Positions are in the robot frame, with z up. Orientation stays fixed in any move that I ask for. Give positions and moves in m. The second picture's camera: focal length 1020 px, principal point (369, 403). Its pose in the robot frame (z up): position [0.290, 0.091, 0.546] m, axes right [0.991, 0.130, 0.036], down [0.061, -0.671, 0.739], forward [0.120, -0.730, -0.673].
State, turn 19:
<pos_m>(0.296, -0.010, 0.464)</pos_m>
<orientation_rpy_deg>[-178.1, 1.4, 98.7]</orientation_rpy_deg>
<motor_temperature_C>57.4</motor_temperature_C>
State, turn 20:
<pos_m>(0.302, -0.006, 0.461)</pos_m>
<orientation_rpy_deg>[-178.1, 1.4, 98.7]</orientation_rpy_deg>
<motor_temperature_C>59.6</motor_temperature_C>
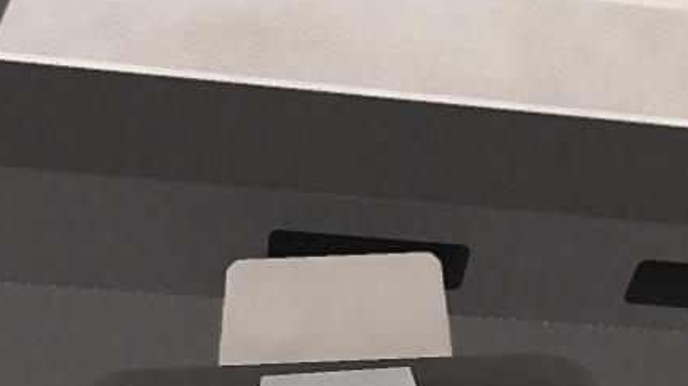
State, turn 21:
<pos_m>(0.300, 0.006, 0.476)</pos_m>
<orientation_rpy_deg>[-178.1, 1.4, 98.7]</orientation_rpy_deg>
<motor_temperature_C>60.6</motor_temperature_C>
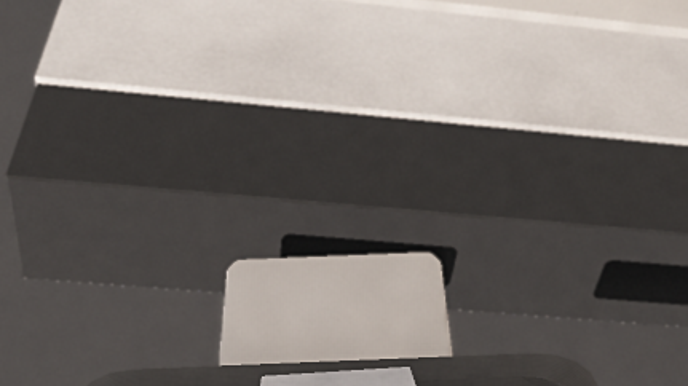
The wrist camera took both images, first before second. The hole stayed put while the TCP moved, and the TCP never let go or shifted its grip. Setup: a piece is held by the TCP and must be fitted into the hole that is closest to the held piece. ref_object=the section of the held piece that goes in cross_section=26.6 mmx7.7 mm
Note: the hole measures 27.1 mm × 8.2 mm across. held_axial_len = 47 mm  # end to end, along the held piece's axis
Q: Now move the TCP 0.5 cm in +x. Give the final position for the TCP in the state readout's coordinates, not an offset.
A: (0.305, 0.006, 0.476)
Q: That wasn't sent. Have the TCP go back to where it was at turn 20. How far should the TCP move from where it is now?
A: (0.002, -0.012, -0.015)
